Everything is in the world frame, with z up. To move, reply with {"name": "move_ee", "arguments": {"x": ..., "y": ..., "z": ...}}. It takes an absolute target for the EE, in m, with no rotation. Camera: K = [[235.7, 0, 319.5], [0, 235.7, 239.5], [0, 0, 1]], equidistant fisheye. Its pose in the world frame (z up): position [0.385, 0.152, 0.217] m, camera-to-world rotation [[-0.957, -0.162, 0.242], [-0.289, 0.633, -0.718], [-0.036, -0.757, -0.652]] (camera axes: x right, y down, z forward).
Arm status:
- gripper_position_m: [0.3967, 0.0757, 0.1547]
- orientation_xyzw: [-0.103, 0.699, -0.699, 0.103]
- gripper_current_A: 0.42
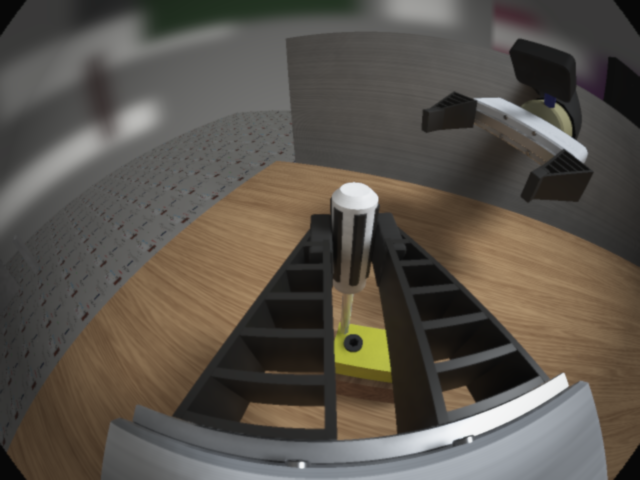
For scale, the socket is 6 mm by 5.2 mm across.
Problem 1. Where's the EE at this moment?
[0.3967, 0.0757, 0.1547]
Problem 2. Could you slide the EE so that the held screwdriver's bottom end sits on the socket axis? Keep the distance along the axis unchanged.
{"name": "move_ee", "arguments": {"x": 0.3891, "y": 0.0821, "z": 0.1547}}
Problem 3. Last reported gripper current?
0.42 A
